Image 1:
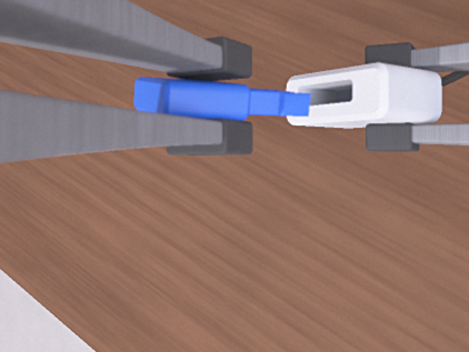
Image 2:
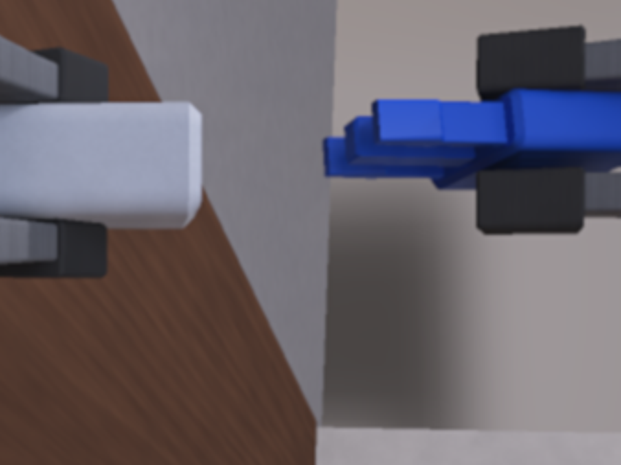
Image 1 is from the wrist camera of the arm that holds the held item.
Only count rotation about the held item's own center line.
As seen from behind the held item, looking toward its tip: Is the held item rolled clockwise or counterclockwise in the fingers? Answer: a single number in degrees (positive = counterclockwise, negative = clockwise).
-10
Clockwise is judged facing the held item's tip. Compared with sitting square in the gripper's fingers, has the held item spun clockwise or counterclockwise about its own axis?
counterclockwise
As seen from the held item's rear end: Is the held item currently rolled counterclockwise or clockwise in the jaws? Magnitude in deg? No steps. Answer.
clockwise, 10°
